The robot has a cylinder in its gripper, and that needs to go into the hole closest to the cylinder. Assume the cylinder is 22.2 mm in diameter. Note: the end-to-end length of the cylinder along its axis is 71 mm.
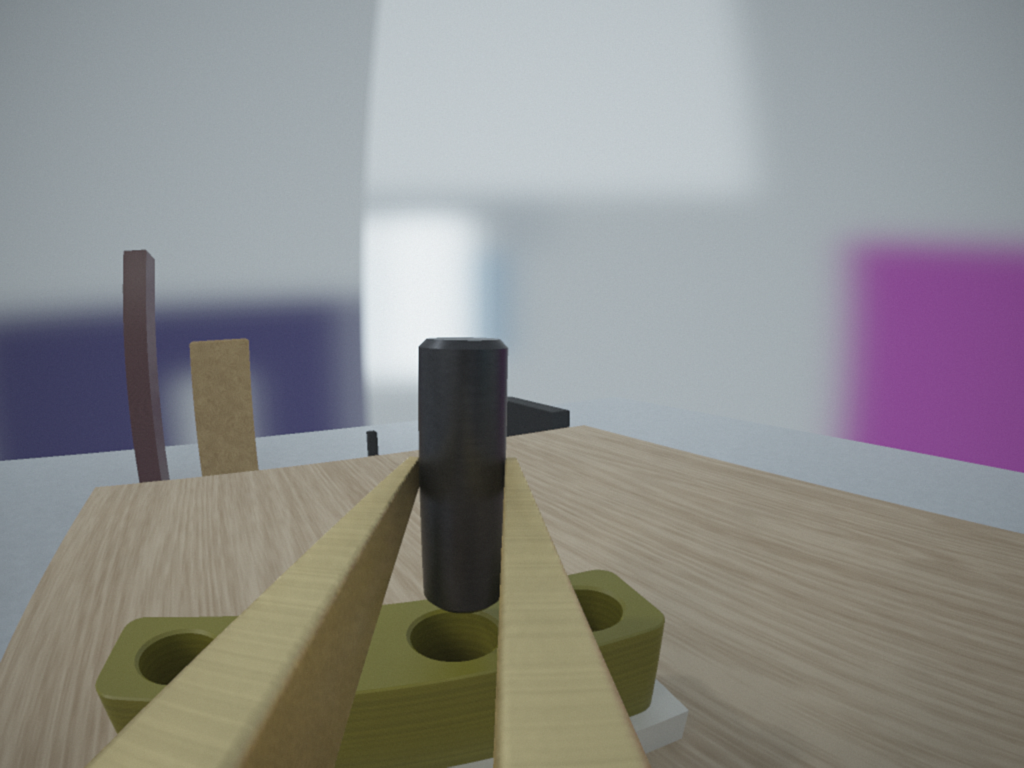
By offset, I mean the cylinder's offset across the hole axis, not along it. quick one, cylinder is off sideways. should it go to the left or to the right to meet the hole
to the left
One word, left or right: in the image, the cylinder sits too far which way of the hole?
right
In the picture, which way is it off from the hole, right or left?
right
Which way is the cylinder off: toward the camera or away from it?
Away from the camera, 4 mm.
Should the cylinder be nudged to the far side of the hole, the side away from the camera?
No
